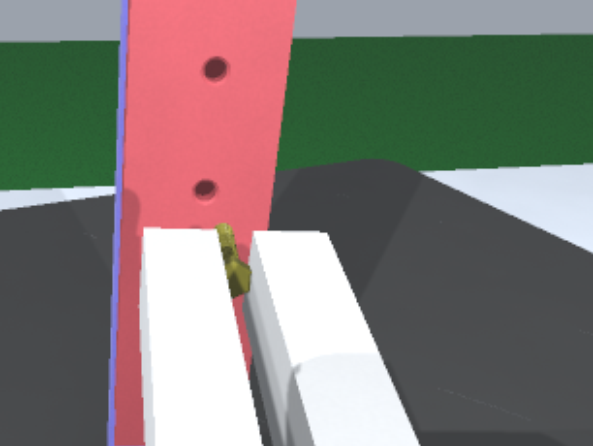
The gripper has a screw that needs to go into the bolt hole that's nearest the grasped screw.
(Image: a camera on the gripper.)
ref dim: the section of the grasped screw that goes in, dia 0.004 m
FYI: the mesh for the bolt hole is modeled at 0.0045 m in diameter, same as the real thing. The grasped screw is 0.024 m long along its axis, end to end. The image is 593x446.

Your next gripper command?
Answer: Tilt the screw's tail end 2.2 deg to the right and 5.0 deg away from the viewer, pivoting on its tip. Shift the screw 1.1 mm to the left and 4.2 mm toward the viewer. Then push it straight in.
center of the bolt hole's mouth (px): (205, 192)
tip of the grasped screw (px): (222, 231)
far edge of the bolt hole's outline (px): (208, 201)
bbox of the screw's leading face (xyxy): [212, 222, 232, 240]
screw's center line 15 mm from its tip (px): (228, 261)
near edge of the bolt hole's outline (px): (202, 182)
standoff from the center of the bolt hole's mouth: 11.6 mm
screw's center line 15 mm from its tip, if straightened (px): (233, 267)
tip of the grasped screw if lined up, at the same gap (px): (211, 214)
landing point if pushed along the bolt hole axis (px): (215, 208)
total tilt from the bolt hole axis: 5.5 deg
